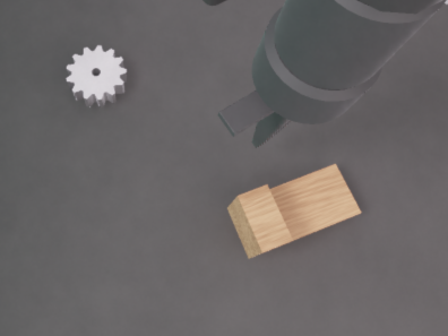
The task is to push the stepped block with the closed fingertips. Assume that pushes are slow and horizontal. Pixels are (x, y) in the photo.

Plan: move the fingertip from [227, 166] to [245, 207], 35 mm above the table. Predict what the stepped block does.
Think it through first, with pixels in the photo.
In the photo, it goes mostly down.
The center of mass is at [282, 213]. Projected to the push's height, it's at [287, 210].
The push's line passes left of the center of mass.
Pushing down, left of the center of mass, turns it counterclockwise.
Answer: It slides, and turns counterclockwise by about 10° (seen from above).
